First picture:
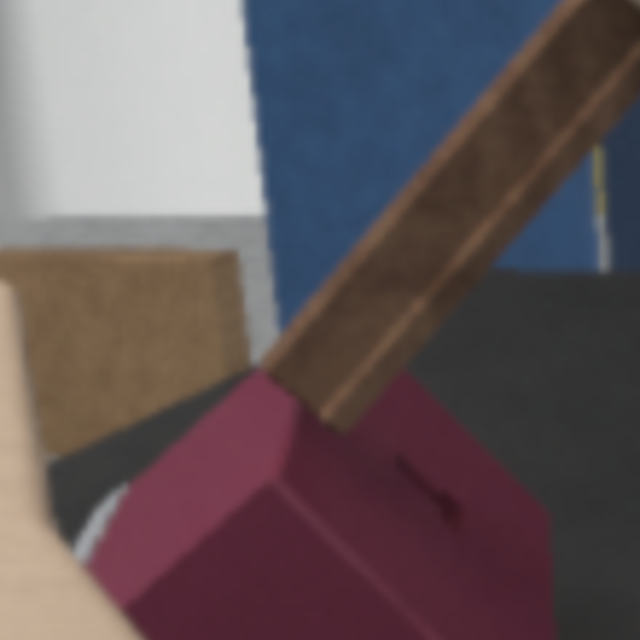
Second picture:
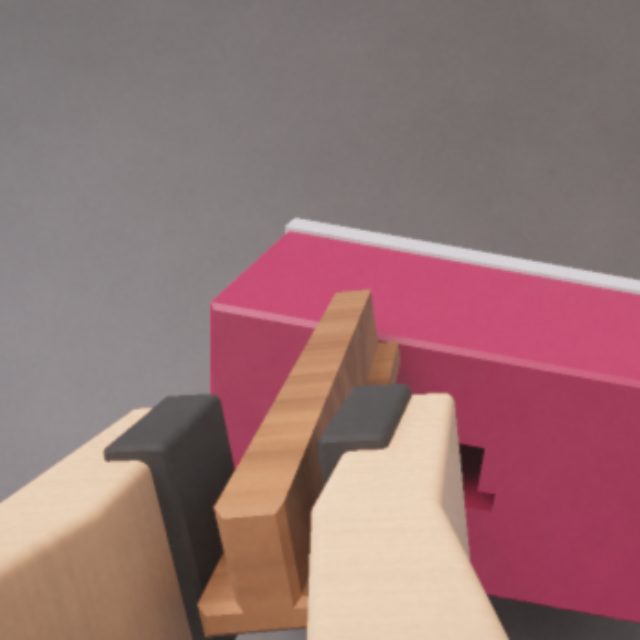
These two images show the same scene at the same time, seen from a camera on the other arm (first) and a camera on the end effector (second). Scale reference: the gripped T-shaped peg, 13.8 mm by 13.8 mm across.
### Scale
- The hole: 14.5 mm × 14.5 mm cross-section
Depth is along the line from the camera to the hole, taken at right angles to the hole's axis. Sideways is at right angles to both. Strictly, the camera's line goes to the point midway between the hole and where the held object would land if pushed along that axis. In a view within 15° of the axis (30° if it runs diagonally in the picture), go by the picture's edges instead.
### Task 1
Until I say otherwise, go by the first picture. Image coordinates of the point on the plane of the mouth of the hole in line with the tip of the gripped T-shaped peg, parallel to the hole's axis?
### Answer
[286, 405]

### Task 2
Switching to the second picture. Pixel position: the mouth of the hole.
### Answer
[462, 475]

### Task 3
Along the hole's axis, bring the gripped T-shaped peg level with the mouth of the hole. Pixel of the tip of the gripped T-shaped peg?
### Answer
[361, 322]

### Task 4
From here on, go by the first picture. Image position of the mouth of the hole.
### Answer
[429, 490]

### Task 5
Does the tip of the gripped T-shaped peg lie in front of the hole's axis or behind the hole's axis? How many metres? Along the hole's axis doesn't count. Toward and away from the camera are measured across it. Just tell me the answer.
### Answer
In front, 0.0281 m

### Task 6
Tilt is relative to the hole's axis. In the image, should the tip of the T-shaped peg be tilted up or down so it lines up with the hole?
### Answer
up

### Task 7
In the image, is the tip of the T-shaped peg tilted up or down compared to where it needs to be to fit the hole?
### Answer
down

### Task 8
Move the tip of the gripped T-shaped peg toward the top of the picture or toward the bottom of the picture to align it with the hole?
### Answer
Down

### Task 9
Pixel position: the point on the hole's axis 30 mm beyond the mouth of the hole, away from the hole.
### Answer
[577, 365]

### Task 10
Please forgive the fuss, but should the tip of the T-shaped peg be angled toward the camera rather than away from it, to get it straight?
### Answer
No

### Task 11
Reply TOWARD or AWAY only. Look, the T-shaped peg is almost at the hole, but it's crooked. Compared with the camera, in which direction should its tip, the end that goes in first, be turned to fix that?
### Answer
AWAY

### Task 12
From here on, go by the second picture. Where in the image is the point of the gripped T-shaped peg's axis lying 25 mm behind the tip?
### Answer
[343, 366]

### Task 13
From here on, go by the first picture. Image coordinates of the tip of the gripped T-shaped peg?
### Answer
[296, 395]

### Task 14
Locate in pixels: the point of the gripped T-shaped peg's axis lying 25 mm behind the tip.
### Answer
[409, 264]

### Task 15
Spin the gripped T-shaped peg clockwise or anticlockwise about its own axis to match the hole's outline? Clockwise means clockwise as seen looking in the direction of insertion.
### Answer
Clockwise

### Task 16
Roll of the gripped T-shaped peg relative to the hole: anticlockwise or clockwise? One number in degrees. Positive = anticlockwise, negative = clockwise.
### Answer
14

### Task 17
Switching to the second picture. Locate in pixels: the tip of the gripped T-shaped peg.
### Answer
[359, 326]

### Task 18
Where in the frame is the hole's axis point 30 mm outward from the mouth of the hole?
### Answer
[442, 559]

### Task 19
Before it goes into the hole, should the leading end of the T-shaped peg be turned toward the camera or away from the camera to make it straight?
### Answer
toward

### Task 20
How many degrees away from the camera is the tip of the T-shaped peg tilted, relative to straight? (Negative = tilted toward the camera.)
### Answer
8°

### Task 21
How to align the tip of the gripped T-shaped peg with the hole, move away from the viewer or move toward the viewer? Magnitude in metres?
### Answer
Away, 0.0230 m

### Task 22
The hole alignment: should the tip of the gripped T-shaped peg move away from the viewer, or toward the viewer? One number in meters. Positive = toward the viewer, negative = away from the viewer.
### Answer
-0.0230
